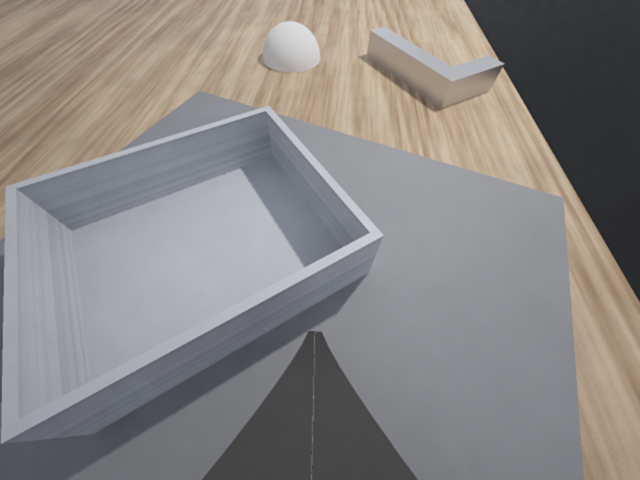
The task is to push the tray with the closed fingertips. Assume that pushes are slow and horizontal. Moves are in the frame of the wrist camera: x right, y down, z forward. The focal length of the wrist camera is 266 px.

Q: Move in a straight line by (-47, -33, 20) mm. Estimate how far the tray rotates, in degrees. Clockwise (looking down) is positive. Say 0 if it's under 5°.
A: 0
